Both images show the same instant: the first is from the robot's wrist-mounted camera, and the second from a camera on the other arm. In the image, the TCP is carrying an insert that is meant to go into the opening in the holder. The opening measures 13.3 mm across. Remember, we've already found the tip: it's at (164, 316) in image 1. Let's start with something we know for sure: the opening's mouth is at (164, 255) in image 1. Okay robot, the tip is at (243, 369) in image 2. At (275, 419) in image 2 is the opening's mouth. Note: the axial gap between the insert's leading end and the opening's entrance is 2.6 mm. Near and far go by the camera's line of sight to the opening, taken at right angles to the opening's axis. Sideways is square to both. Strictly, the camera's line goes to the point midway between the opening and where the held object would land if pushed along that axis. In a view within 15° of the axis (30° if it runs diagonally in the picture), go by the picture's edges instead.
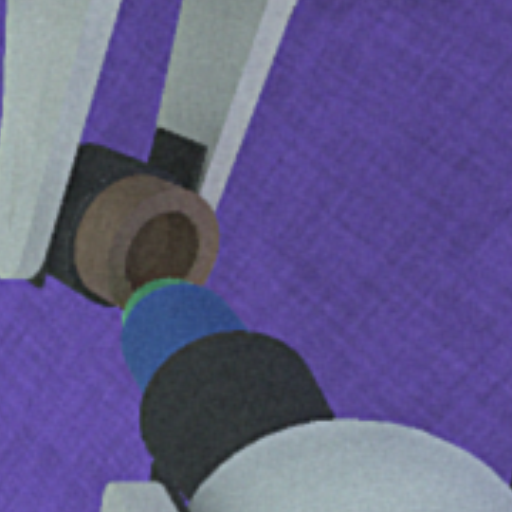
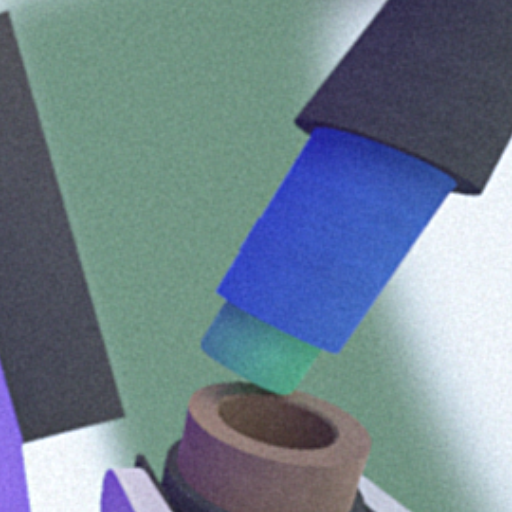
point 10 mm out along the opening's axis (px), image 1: (207, 277)
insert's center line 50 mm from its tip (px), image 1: (285, 497)
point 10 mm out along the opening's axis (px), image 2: (294, 346)
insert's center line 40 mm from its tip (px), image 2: (433, 78)
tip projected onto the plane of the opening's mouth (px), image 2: (239, 385)
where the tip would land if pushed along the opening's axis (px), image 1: (154, 310)
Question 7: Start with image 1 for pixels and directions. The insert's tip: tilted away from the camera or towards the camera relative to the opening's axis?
away
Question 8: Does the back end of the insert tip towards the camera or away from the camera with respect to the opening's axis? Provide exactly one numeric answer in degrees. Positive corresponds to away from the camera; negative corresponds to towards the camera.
-20
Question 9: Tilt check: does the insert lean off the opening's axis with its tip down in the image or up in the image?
up
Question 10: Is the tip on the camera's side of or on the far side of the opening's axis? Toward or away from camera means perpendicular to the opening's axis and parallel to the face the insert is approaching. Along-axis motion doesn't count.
far side
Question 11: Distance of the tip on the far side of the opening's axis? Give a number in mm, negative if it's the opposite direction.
4.0
